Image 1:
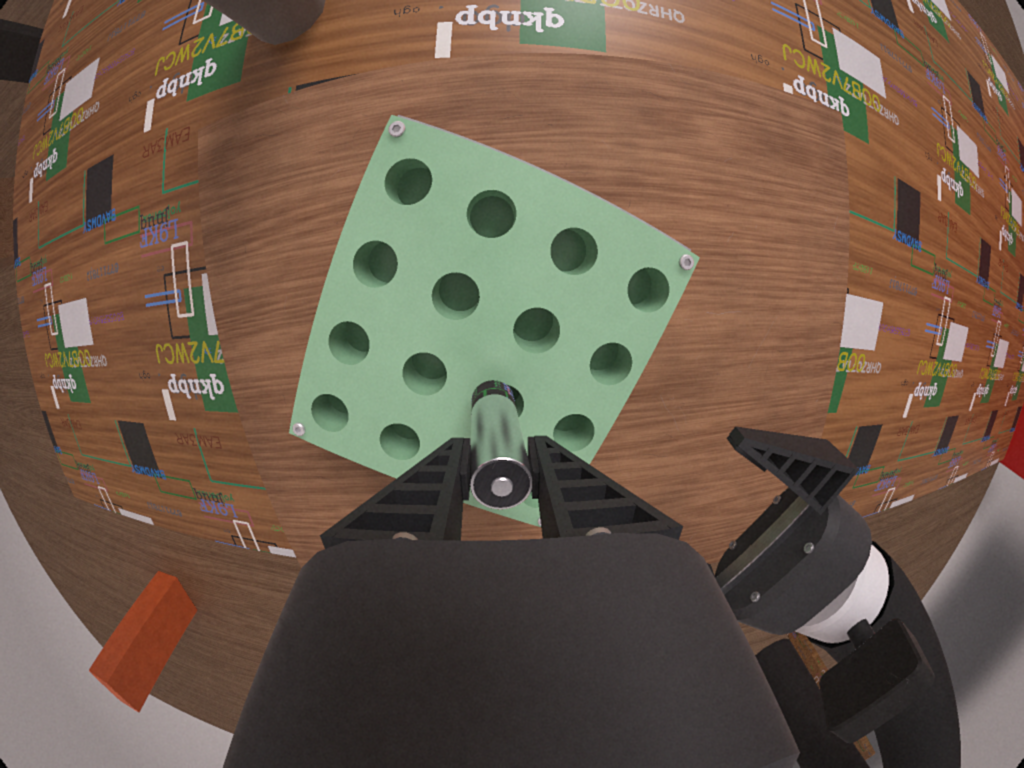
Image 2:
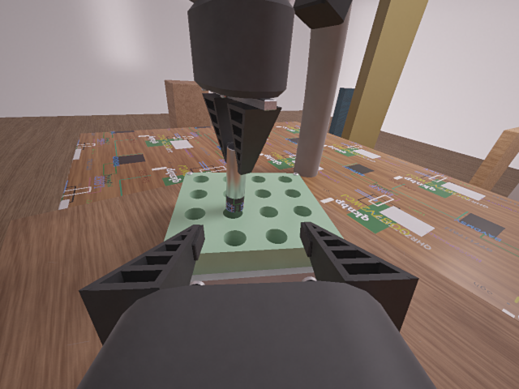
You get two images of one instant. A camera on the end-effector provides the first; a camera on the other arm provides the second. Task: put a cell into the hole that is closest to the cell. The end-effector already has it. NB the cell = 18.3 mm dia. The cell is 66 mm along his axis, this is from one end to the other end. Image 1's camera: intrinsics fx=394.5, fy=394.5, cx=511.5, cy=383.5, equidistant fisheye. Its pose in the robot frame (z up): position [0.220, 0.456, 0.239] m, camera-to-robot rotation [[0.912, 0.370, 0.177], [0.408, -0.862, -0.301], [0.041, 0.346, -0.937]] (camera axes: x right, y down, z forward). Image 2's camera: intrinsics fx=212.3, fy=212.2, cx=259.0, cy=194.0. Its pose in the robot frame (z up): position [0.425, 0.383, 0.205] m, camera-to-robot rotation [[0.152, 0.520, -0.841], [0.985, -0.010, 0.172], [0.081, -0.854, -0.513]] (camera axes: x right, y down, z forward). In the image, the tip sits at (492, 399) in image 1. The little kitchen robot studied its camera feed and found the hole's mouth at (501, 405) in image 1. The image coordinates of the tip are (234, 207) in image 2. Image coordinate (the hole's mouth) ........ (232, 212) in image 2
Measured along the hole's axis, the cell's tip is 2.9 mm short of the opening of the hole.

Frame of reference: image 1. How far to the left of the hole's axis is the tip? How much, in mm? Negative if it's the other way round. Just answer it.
4.0
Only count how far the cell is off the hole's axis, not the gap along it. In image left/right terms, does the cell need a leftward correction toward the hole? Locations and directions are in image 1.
No
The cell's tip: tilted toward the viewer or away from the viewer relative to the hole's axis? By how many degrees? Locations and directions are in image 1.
0.0°
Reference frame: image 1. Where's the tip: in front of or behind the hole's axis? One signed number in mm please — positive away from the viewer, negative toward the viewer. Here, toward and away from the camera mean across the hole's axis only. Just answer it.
-3.9
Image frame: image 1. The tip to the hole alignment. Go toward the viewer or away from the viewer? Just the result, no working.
Away
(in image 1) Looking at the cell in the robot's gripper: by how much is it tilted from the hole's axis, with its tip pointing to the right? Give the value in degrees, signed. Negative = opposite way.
-2.5
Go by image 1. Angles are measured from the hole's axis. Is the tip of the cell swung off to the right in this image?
No.
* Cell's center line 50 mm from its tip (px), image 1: (498, 459)
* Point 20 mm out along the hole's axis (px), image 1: (502, 424)
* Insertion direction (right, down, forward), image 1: [-0.04, -0.35, 0.94]
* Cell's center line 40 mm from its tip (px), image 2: (236, 172)
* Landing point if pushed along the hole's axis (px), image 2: (234, 209)
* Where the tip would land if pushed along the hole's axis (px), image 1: (492, 397)
